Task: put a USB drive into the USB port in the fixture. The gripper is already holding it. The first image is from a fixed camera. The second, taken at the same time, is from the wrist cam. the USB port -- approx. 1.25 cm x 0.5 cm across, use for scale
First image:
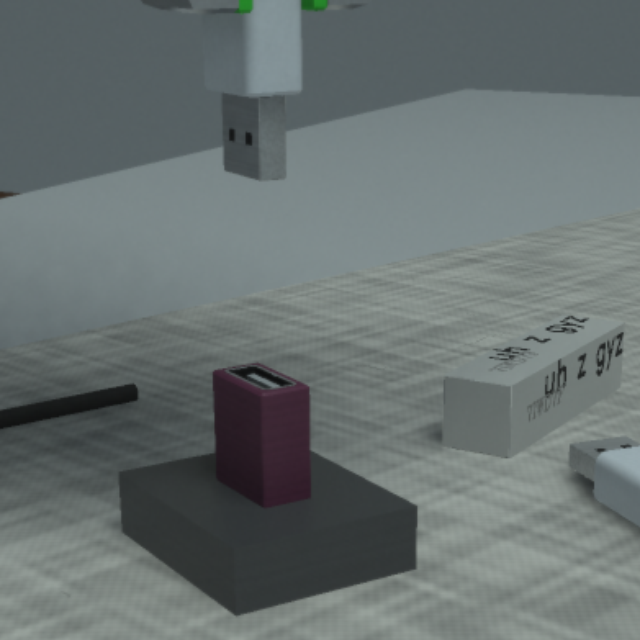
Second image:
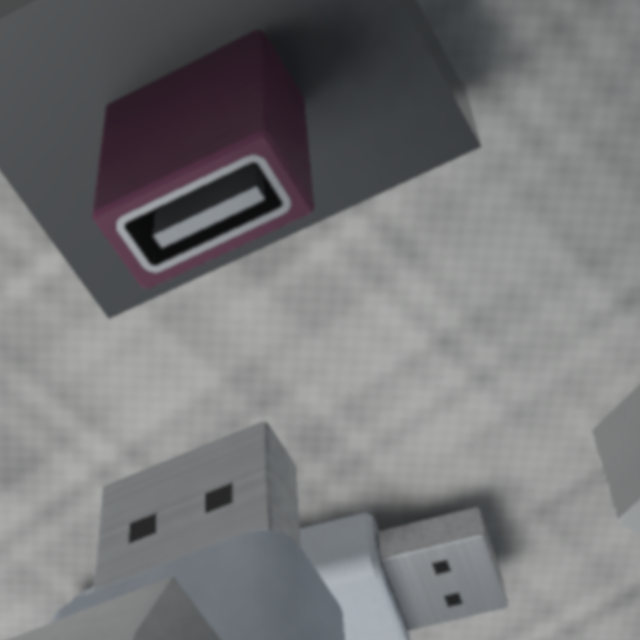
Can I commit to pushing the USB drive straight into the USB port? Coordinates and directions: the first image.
Yes. It's lined up and straight, so guide it straight in.

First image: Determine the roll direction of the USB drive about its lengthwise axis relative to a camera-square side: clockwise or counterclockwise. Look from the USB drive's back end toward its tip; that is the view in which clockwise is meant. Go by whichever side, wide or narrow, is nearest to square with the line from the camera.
Counterclockwise
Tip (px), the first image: (254, 175)
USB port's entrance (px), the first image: (260, 377)
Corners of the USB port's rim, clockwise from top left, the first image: (227, 370), (254, 366), (294, 384), (266, 389)
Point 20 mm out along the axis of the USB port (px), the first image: (256, 249)
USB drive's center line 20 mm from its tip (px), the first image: (251, 33)
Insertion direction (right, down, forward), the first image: [0.01, 0.93, 0.37]
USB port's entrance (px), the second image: (203, 214)
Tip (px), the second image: (199, 475)
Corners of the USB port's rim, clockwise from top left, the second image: (121, 223), (256, 159), (285, 205), (152, 268)
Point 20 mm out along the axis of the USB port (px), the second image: (200, 367)
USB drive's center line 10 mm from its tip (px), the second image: (197, 588)
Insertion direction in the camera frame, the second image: [0.00, -0.51, 0.86]
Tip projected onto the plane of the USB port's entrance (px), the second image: (203, 214)
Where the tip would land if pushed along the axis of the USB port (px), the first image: (260, 377)
